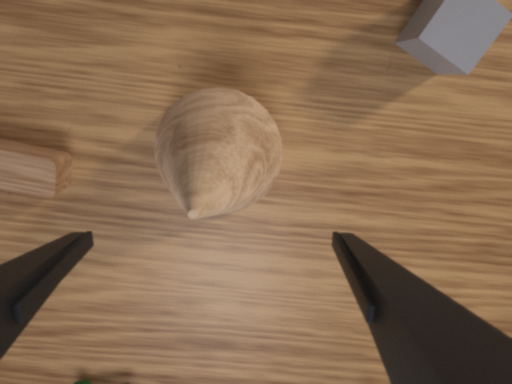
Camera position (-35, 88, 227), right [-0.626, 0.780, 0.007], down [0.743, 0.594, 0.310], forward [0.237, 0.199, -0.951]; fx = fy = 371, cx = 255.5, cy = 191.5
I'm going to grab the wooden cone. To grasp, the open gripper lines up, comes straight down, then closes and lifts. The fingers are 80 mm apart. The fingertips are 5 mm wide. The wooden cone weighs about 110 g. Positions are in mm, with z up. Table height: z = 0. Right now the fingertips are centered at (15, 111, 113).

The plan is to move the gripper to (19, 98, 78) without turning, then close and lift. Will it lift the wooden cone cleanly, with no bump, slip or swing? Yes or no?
Yes
